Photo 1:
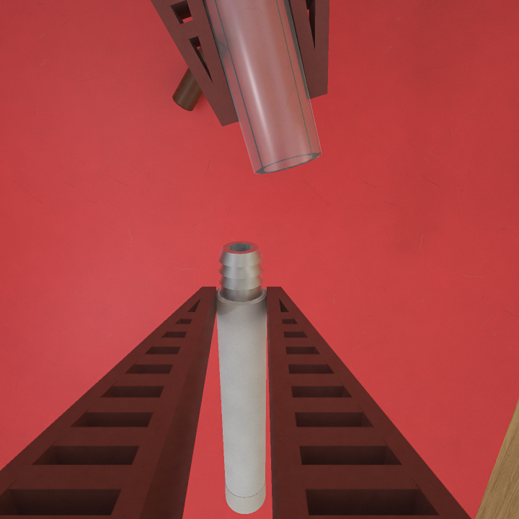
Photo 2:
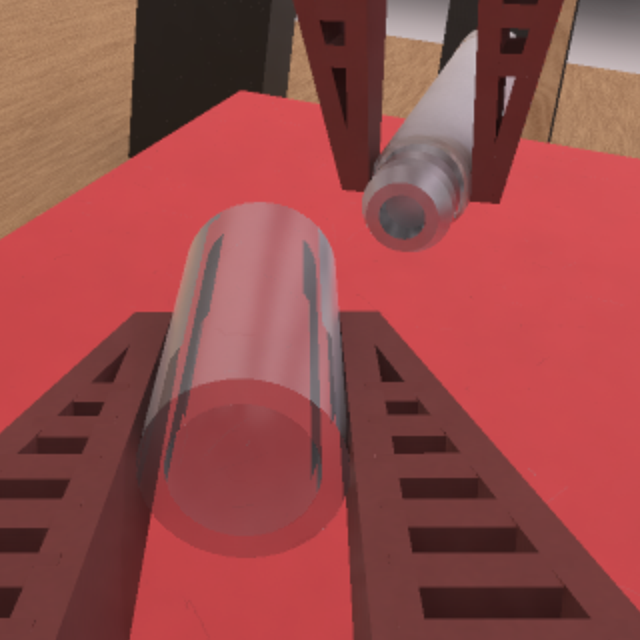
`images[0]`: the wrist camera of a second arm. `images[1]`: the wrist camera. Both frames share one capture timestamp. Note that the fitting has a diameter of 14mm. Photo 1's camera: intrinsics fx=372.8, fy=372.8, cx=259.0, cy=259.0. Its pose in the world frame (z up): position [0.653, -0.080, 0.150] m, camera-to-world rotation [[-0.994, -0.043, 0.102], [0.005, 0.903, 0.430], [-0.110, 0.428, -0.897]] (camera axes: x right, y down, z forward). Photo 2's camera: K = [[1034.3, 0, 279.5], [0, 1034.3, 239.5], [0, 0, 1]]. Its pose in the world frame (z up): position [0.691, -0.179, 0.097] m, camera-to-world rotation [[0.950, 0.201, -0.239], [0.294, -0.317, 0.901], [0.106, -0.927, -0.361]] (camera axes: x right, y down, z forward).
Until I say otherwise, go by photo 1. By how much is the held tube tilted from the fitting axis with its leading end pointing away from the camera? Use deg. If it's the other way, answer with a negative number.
0

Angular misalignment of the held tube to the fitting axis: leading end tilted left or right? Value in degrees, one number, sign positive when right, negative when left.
16

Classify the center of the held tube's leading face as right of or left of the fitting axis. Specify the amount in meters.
right, 0.014 m
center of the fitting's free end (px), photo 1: (240, 247)
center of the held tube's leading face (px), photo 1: (287, 163)
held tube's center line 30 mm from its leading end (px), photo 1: (257, 45)
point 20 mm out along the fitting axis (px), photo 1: (239, 181)
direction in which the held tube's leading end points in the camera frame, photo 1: [0.28, 0.89, 0.36]
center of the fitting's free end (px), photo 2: (402, 217)
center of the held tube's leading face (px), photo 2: (261, 271)
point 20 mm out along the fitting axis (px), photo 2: (372, 269)
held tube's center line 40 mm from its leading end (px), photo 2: (245, 445)
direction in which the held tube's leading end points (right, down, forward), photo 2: [0.02, -0.39, 0.92]
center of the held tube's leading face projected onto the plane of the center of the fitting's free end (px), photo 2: (313, 206)
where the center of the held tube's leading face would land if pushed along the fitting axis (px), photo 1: (285, 247)

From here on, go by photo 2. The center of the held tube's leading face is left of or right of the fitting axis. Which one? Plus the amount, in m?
left, 0.014 m

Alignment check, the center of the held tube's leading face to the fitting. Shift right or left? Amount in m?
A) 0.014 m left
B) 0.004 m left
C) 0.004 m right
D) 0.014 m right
D
